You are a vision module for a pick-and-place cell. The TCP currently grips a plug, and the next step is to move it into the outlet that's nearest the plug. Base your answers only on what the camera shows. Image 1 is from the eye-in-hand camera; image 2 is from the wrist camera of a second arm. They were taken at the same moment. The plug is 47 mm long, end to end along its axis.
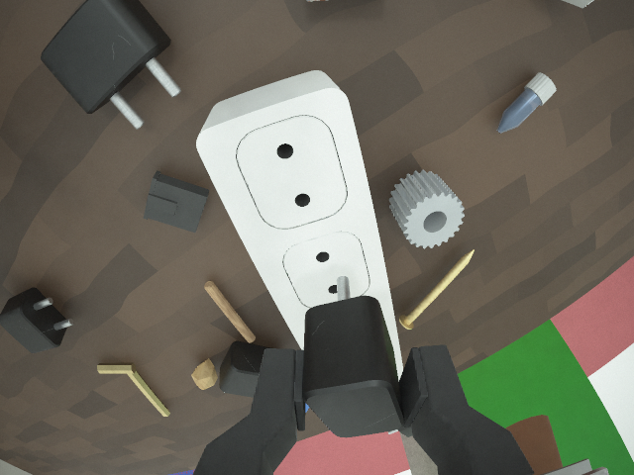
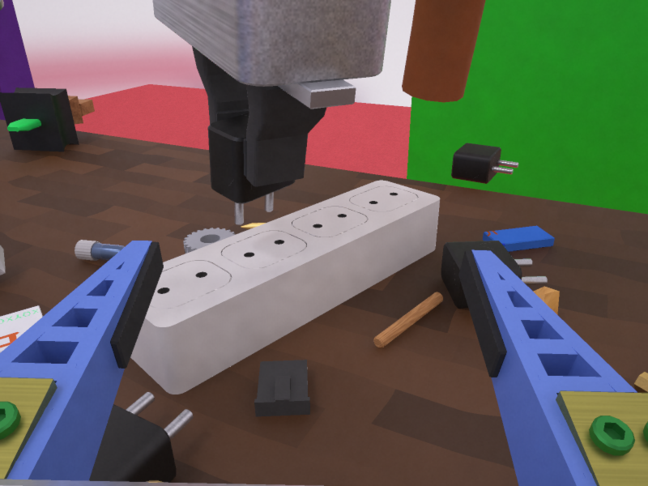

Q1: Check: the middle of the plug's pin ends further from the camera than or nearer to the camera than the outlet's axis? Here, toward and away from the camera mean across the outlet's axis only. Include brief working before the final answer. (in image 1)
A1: Image 1: leading end at (349, 296), outlet at (328, 273)
Image 2: leading end at (254, 216), outlet at (264, 248)
Let g be the gap along the axis, d the offset away from image 1's camera, and s the offset to the right in image 1
s ≈ 5.5 mm
In image 1 it looks 10.0 mm out along the axis: 0.69 g + 0.72 d - 0.02 s = 10.0
In image 2 it looks -3.8 mm across the axis (right is positive): 0.83 d - 0.56 s = -3.8
Solving: g = 15.6 mm, d = -0.9 mm
Answer: nearer
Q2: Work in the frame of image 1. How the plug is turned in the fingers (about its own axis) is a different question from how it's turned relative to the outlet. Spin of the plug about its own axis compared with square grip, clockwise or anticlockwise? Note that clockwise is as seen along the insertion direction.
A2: anticlockwise
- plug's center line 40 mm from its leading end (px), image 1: (357, 394)
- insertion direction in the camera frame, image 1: [-0.13, -0.59, 0.80]
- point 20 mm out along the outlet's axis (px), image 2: (261, 210)
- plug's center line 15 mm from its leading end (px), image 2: (254, 188)
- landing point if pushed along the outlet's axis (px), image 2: (256, 245)
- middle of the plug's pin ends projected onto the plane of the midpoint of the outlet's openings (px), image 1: (341, 269)
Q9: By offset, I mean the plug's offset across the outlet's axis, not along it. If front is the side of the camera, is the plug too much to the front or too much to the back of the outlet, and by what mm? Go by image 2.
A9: Too much to the back, 4.1 mm.
